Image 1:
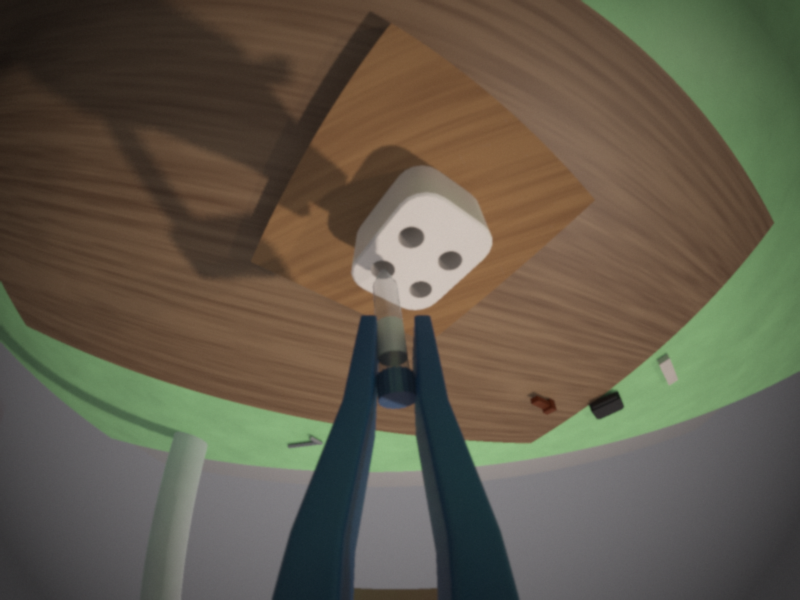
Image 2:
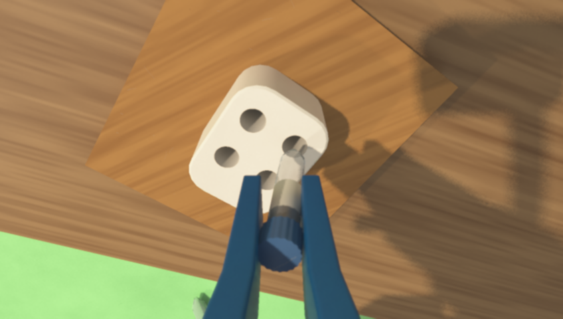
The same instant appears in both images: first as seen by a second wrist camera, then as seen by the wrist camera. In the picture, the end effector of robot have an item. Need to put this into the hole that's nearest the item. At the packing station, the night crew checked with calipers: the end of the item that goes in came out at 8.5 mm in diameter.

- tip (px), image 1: [383, 271]
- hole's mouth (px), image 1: [382, 269]
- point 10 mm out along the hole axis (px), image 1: [382, 288]
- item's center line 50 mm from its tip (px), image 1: [397, 398]
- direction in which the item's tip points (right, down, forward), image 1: [-0.10, -0.73, 0.68]
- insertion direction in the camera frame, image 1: [0.00, -0.71, 0.70]
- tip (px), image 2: [294, 151]
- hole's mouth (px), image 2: [294, 146]
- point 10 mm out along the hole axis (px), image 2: [295, 161]
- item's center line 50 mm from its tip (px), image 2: [278, 253]
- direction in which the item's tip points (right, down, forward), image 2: [0.10, -0.49, 0.87]
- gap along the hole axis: 0.2 cm
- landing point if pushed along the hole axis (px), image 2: [293, 148]
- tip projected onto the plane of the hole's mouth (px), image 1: [383, 268]
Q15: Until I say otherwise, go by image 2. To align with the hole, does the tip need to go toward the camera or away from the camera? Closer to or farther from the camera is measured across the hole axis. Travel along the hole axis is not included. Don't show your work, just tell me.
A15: toward
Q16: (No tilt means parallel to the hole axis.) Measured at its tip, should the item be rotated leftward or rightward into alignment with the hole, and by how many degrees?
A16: Leftward, 5.6°
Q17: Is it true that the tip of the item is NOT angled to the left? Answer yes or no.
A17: yes
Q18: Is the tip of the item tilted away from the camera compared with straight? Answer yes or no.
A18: yes
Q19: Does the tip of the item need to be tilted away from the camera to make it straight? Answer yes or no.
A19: no
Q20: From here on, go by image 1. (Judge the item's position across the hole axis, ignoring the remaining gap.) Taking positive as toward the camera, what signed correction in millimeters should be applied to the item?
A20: -1 mm
